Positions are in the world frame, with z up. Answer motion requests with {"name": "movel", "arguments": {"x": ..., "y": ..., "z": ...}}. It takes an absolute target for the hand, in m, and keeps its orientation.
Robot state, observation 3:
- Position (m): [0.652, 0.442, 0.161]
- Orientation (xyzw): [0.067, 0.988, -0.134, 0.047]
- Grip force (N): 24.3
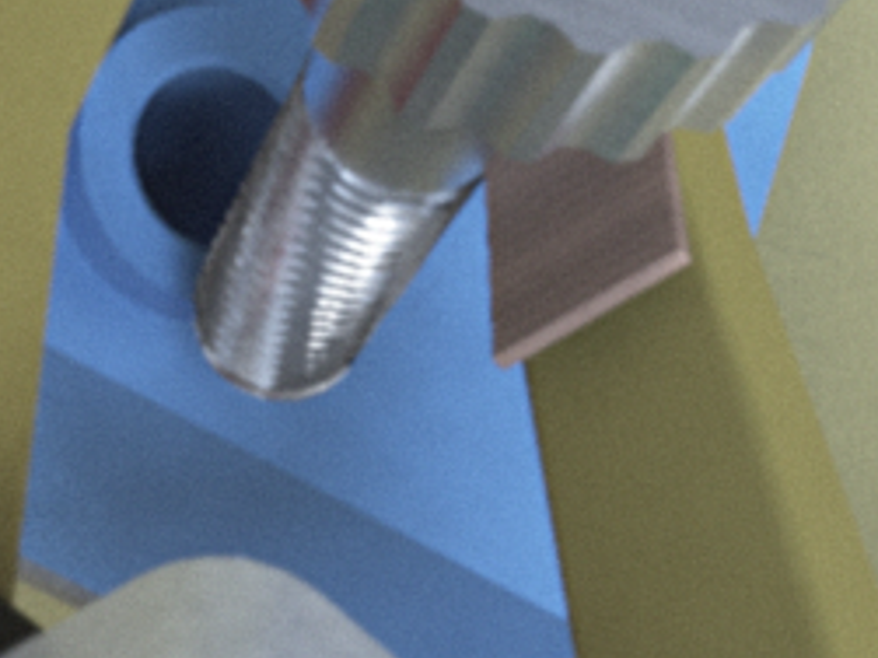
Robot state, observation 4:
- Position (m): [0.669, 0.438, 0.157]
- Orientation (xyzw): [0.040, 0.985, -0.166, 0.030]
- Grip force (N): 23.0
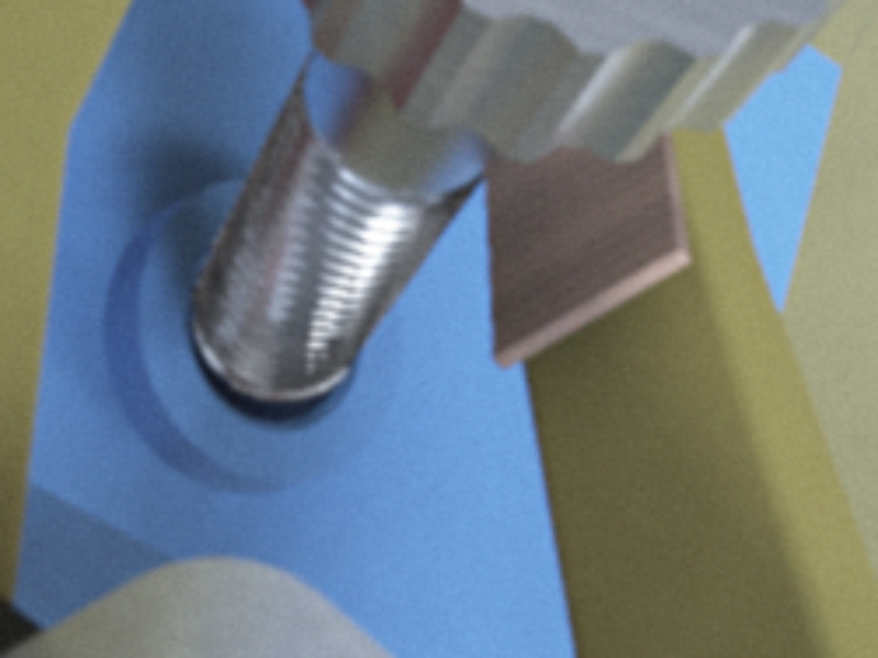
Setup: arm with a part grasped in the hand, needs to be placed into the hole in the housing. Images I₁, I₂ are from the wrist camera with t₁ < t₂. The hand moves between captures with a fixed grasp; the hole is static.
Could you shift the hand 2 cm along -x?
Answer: {"name": "movel", "arguments": {"x": 0.649, "y": 0.438, "z": 0.157}}

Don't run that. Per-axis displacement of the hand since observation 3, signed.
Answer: [0.017, -0.004, -0.004]
